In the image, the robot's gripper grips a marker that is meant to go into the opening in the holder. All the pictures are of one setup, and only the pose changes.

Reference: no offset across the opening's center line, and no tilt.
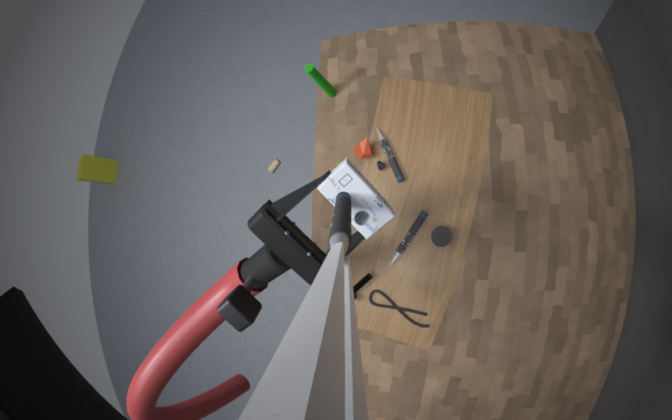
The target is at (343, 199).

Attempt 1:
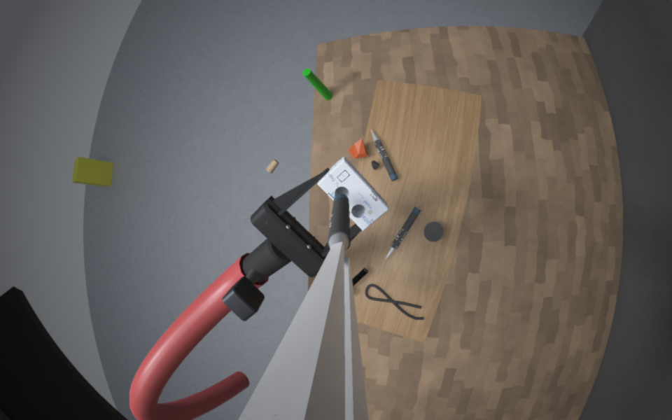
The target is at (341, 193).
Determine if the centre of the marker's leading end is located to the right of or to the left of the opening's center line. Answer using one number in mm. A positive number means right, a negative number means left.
-0.2
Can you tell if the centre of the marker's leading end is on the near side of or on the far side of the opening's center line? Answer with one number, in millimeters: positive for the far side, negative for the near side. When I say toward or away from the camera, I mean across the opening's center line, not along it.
0.0
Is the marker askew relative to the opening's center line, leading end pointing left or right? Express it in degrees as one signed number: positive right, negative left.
0

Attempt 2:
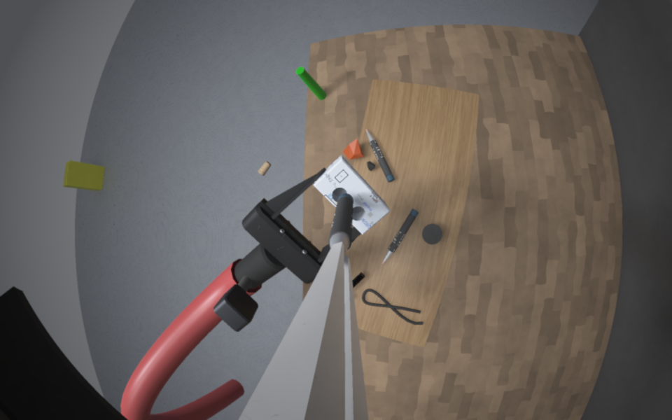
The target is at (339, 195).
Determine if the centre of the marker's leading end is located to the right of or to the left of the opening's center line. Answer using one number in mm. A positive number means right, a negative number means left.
+4.8
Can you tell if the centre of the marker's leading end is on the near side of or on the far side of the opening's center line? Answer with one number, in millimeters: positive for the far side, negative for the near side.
+3.0
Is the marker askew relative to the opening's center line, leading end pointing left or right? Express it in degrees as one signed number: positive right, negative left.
+4

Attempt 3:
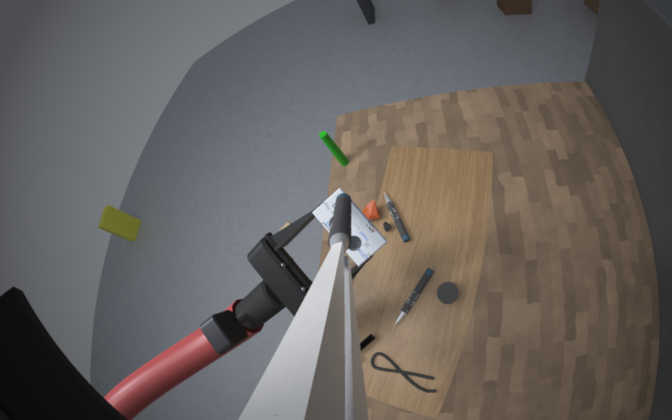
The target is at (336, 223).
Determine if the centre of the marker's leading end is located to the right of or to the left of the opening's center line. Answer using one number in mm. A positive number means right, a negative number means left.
+7.8
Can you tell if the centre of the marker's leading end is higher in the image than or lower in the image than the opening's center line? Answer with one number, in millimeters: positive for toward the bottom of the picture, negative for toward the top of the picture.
-20.2
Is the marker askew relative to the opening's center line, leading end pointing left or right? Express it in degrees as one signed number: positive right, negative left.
-4

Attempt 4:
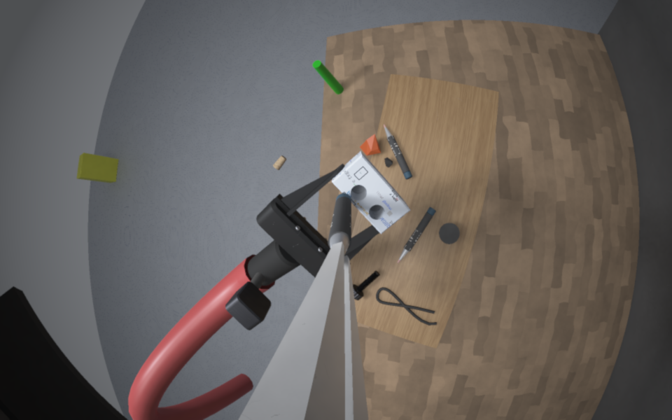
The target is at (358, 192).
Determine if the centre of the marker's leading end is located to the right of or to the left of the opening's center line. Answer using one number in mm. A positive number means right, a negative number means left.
-12.8
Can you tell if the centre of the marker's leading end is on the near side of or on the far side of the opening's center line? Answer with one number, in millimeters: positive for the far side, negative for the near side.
+6.7
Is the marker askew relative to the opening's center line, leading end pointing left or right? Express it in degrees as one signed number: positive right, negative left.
0

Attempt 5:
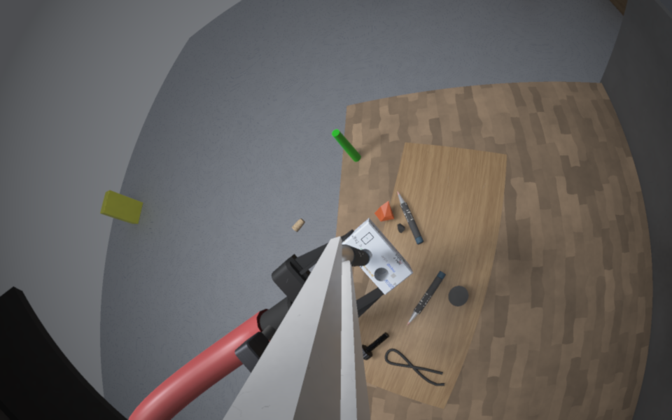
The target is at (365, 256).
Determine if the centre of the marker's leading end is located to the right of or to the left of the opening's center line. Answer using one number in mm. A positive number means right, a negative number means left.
-1.9
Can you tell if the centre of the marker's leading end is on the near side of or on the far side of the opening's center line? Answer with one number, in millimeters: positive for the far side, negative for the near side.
-1.3
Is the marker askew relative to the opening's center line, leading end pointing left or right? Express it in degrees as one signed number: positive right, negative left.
+7

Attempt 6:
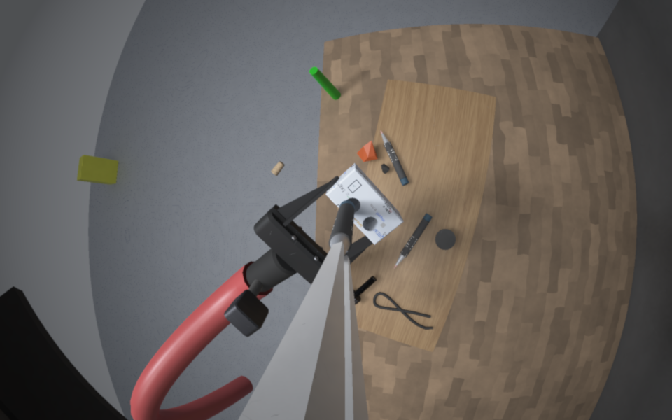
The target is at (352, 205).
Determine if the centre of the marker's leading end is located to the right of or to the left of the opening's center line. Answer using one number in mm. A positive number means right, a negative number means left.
-4.6
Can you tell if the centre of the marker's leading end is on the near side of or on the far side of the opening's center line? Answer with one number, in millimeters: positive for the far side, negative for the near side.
+1.5
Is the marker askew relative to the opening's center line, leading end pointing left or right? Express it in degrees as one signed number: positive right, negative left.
+2
